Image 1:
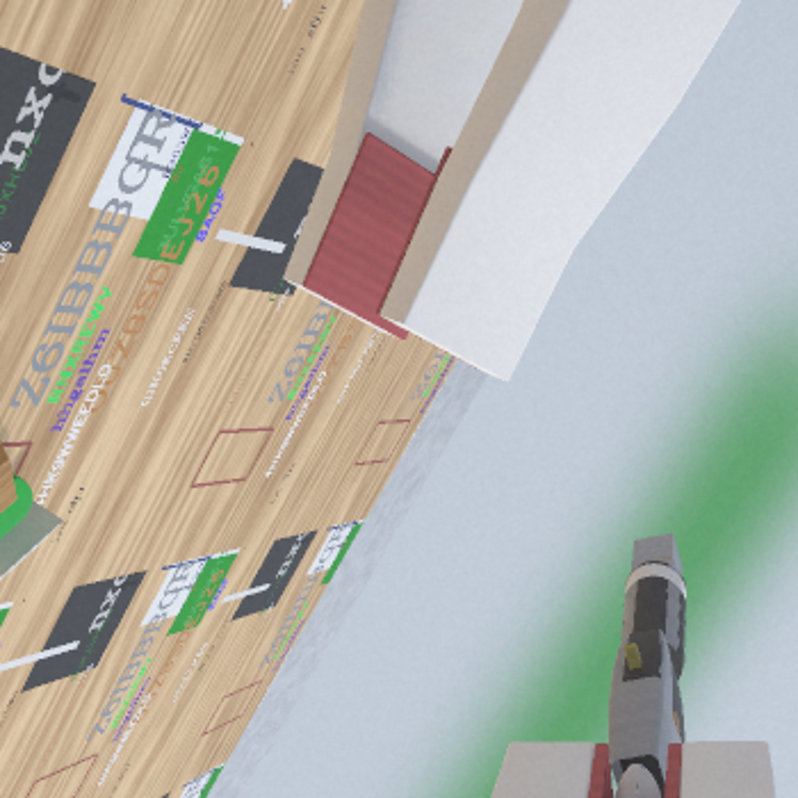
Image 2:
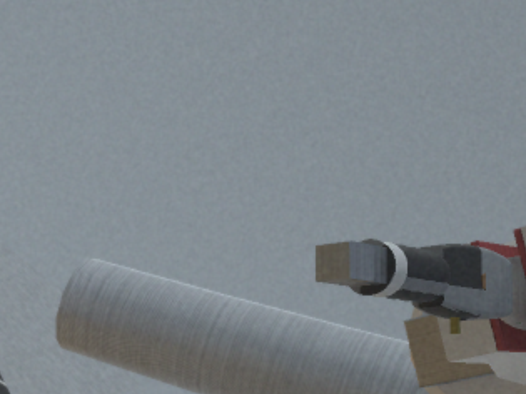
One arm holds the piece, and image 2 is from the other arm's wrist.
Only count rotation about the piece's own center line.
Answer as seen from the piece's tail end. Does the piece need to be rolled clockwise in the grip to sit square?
yes
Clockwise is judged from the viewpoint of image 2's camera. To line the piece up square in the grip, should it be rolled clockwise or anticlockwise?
anticlockwise
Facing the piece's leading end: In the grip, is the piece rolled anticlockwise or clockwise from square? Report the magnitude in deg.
clockwise, 11.3°
